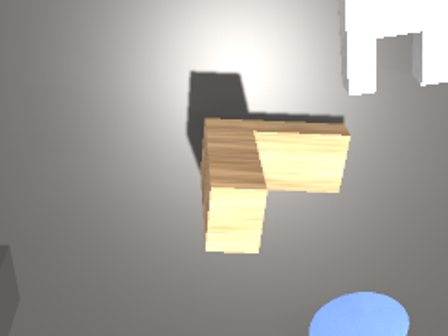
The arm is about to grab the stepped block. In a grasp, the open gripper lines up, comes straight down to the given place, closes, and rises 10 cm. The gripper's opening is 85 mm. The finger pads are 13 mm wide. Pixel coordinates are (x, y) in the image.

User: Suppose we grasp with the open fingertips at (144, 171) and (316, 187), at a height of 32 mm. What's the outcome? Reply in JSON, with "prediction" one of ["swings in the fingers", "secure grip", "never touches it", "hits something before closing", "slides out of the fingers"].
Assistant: {"prediction": "secure grip"}
